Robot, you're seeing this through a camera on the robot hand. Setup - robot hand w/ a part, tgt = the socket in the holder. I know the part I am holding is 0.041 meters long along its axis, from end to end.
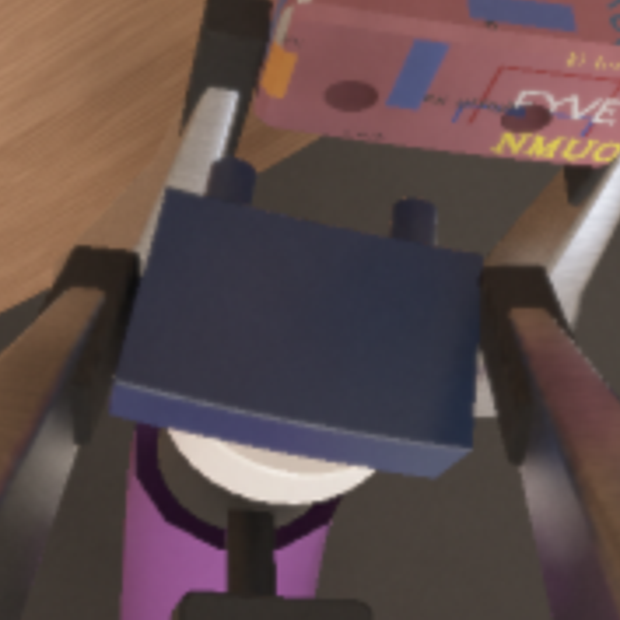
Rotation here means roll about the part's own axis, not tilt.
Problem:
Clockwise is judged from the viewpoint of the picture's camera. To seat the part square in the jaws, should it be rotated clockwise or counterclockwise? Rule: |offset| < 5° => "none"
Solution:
counterclockwise
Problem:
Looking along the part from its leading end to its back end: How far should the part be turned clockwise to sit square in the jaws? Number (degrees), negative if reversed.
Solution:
11.1
